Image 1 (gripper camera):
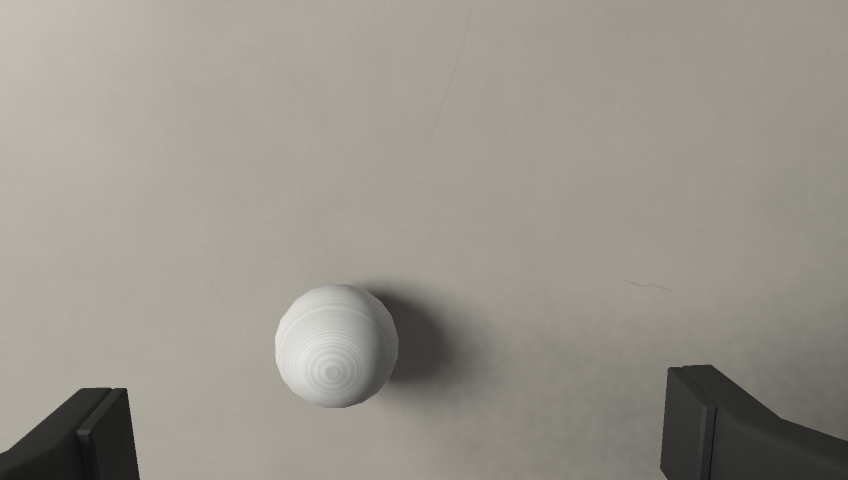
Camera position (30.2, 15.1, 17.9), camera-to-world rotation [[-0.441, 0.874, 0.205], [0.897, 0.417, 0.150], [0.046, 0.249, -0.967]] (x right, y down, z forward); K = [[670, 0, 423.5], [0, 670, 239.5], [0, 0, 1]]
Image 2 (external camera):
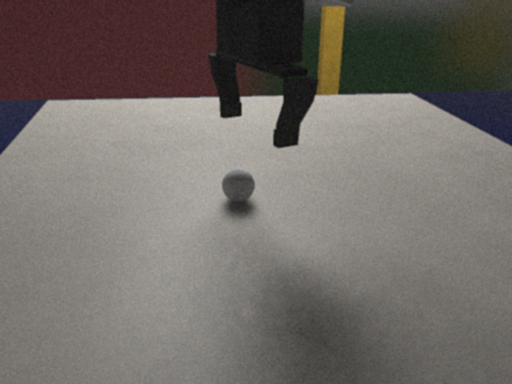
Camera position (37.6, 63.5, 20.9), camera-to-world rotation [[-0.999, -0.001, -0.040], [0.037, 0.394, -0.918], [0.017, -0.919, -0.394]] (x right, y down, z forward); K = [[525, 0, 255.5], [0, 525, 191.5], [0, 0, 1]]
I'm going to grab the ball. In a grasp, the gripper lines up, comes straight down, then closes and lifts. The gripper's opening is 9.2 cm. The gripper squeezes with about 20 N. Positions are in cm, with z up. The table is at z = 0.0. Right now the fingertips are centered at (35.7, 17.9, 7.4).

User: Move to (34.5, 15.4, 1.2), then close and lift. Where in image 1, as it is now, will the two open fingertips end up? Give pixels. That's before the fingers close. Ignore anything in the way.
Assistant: (150, 234) and (512, 223)

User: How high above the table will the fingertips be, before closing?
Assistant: 1.2 cm

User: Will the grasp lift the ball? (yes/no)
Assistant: no

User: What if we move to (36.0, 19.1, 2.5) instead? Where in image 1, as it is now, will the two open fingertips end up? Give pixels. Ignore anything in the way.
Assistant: (253, 361) and (622, 348)

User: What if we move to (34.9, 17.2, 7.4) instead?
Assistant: (113, 389) and (652, 369)
